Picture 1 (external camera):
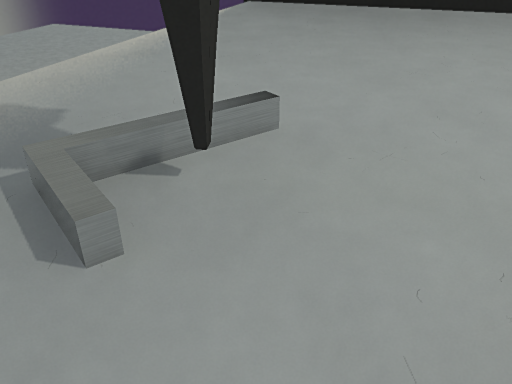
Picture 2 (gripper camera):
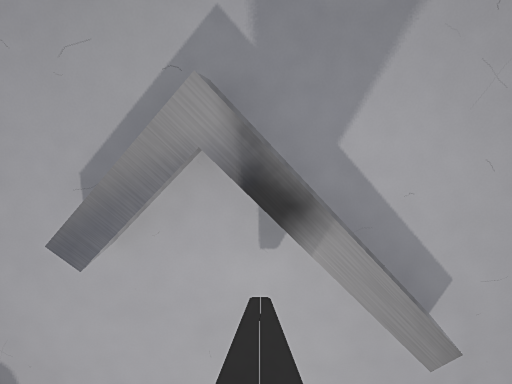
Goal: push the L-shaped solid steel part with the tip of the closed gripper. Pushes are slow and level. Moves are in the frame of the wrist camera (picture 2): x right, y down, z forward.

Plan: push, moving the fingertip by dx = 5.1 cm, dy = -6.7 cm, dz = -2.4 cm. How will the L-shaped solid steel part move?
It slides, and turns counterclockwise by about 35° (seen from above).
